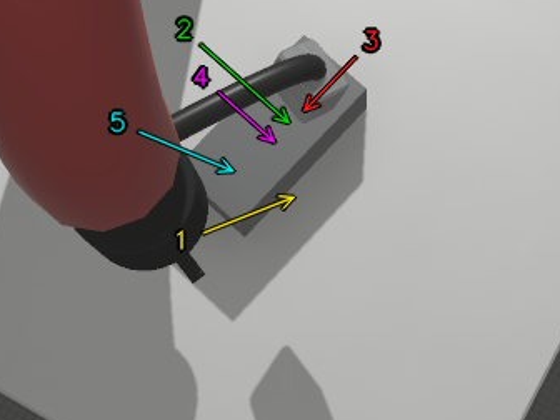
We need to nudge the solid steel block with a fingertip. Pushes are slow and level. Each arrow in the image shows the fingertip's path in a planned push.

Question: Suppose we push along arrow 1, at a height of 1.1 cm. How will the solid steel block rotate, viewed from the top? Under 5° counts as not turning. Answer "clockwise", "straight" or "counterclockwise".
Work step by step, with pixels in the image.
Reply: The push goes from [203, 233] to [293, 197].
In the image, it goes mostly right.
The center of mass is at [274, 136]. Projected to the push's height, it's at [275, 140].
The push's line passes below the center of mass.
Pushing right, below the center of mass, turns it counterclockwise.
Answer: counterclockwise
